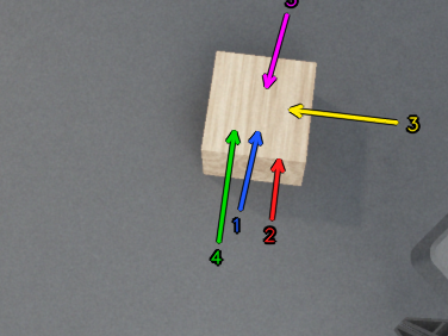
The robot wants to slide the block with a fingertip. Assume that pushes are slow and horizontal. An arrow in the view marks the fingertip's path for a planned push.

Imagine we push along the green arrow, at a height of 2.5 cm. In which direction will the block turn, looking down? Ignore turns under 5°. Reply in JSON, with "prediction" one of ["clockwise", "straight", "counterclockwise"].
{"prediction": "clockwise"}
